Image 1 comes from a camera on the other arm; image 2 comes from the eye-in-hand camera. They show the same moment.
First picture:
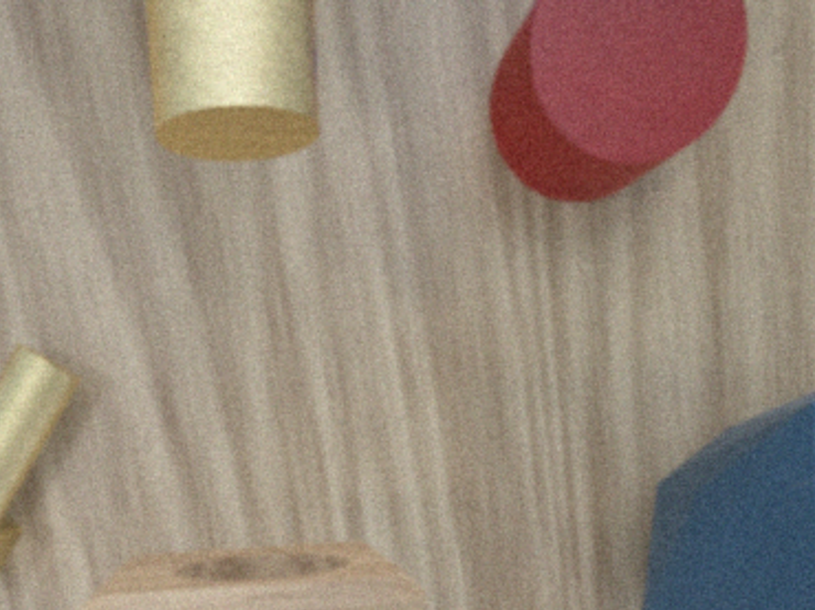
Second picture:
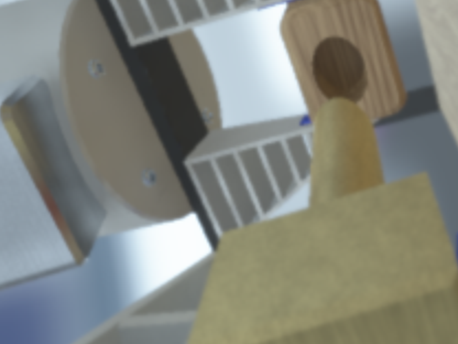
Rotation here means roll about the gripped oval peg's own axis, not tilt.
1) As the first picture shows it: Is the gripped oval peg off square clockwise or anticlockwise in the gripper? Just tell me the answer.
clockwise
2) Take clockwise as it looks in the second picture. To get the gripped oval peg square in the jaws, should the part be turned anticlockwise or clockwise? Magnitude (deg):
clockwise, 14 deg
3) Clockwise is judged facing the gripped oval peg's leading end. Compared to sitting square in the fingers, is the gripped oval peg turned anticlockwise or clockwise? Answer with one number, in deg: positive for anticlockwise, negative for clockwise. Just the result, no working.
-14
